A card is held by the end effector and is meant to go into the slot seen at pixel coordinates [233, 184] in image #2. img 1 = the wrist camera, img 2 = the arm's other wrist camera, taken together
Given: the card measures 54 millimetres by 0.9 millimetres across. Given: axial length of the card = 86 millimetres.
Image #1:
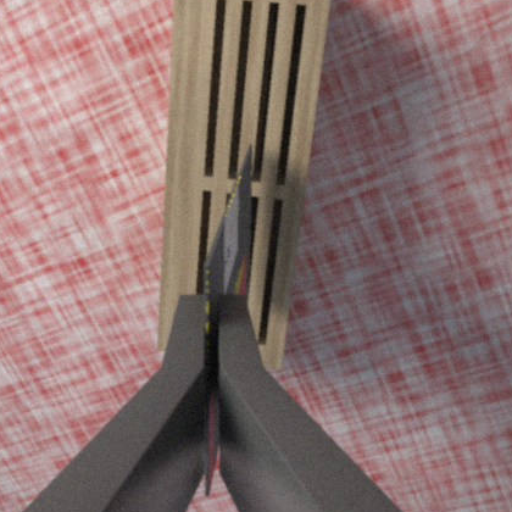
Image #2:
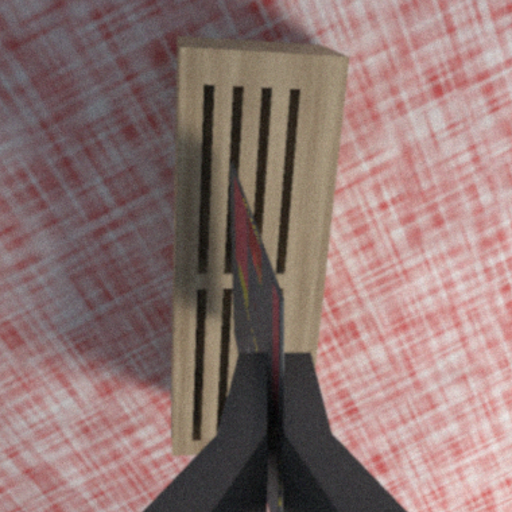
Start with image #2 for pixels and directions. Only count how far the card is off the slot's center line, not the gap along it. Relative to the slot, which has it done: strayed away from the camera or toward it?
away

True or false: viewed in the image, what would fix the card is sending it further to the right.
True

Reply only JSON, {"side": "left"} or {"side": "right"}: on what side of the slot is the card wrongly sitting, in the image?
{"side": "left"}

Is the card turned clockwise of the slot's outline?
No.

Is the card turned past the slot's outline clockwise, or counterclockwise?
counterclockwise

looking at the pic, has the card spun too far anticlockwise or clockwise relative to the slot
anticlockwise
